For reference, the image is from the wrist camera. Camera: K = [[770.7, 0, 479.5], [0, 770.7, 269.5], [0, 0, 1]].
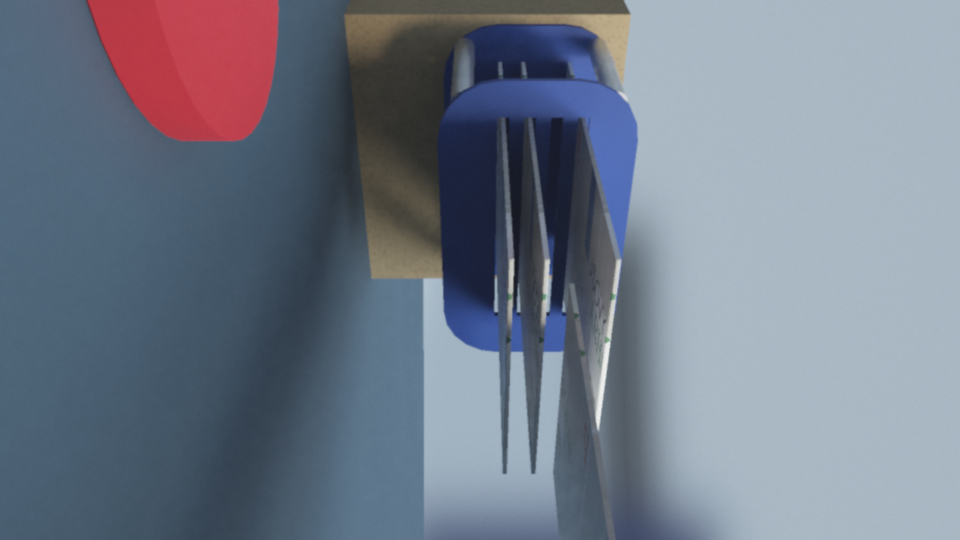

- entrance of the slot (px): [550, 225]
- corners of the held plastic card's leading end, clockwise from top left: [568, 288], [573, 288], [557, 467], [553, 467]
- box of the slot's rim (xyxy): [539, 117, 563, 315]
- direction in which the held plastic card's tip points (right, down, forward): [0.00, -0.59, 0.81]
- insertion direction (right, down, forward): [0.00, -0.59, 0.81]
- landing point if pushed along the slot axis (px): [548, 272]
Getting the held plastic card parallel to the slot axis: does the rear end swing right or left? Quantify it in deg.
0°
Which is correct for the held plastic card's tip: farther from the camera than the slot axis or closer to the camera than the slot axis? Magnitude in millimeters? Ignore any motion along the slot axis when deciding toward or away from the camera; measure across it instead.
farther, 13.8 mm
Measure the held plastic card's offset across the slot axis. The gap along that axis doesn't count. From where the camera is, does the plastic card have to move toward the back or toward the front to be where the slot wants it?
front
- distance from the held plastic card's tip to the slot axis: 13.9 mm
